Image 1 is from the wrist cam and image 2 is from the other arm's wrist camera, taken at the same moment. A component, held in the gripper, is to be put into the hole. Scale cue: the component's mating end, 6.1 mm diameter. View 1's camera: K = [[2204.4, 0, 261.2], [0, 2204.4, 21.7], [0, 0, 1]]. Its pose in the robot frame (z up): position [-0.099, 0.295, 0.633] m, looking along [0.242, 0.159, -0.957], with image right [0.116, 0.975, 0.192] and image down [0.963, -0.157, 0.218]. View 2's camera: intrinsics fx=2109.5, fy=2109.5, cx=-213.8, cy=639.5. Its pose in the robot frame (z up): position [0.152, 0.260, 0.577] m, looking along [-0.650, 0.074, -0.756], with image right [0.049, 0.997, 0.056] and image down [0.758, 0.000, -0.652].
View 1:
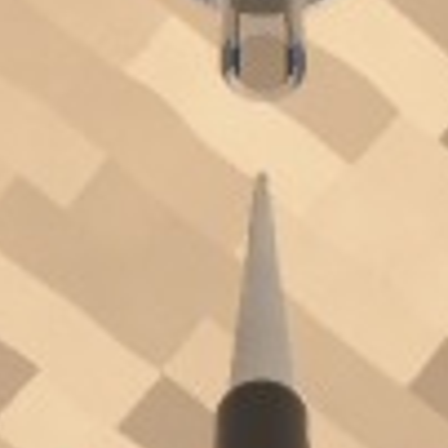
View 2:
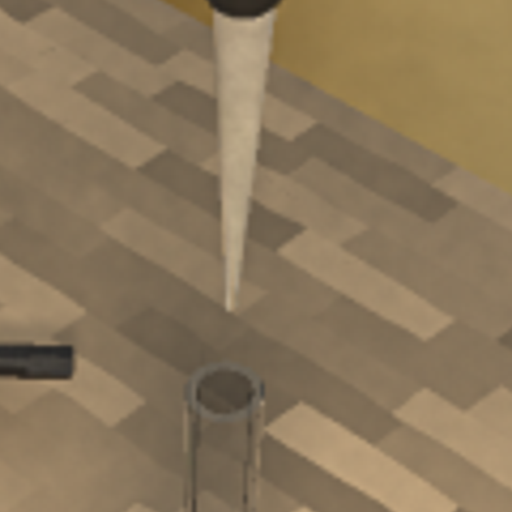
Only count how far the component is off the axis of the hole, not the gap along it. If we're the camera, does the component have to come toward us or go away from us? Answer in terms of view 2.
away from us
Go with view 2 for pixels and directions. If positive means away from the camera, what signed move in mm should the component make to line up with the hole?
+3.9 mm
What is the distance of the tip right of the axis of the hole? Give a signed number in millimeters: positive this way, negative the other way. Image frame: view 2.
0.2
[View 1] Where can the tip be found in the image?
(261, 177)
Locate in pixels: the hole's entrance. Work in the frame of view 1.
(262, 62)
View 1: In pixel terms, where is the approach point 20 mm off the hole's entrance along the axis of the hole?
(263, 140)
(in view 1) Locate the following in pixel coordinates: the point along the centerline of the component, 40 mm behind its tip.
(261, 384)
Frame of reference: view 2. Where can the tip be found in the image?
(230, 306)
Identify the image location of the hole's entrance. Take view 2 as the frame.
(224, 391)
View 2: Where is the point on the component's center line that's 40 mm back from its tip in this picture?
(243, 35)
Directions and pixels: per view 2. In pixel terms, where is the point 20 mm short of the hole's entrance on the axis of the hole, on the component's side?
(229, 282)
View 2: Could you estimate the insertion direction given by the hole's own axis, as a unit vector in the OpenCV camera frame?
[0.15, 0.53, 0.83]
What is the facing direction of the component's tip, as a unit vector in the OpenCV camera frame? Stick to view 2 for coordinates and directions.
[0.15, 0.53, 0.83]
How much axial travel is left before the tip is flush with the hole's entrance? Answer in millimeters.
20.3 mm
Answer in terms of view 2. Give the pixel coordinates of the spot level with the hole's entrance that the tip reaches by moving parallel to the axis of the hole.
(225, 417)
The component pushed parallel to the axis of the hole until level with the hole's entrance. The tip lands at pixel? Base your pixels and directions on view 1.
(261, 96)
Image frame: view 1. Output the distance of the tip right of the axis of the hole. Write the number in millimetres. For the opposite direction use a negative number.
-0.1
